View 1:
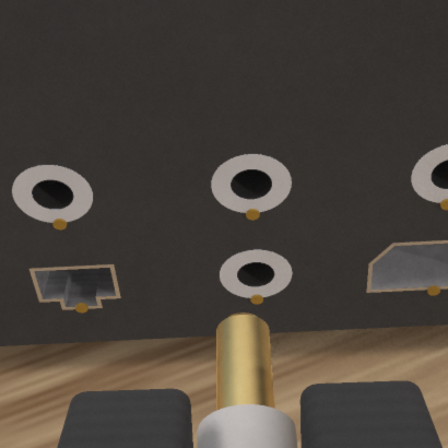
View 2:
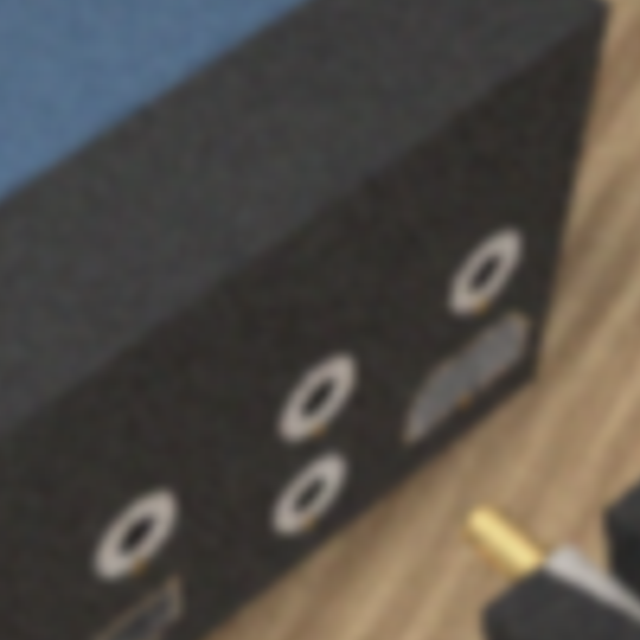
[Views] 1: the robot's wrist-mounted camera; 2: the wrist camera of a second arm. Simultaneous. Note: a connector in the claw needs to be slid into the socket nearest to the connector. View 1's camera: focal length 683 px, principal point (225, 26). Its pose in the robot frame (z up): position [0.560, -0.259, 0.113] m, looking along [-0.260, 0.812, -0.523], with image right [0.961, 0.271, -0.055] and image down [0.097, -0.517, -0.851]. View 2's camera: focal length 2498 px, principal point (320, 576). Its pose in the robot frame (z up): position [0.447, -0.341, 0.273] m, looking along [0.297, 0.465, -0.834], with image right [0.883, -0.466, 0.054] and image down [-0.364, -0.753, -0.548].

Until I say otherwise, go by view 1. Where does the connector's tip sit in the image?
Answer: (242, 324)
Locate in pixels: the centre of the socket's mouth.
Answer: (251, 184)
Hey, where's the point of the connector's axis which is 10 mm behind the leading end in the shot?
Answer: (246, 420)
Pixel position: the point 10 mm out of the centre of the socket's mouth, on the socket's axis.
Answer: (255, 239)
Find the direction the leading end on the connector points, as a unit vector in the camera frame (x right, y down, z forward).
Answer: [-0.01, -0.53, 0.85]
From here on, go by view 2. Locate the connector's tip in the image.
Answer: (473, 516)
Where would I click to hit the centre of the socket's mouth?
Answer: (317, 398)
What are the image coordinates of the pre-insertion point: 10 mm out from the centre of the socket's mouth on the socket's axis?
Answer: (378, 450)
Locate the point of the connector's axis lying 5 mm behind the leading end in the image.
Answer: (506, 544)
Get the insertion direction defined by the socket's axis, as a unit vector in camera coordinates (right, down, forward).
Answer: [-0.70, -0.62, 0.36]
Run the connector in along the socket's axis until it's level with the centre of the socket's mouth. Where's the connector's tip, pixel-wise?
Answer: (308, 377)
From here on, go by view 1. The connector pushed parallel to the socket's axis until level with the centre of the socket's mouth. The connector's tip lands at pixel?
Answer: (235, 154)
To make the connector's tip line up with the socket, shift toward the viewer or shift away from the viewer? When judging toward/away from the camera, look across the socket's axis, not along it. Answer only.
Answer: Away
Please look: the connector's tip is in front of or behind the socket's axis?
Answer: In front
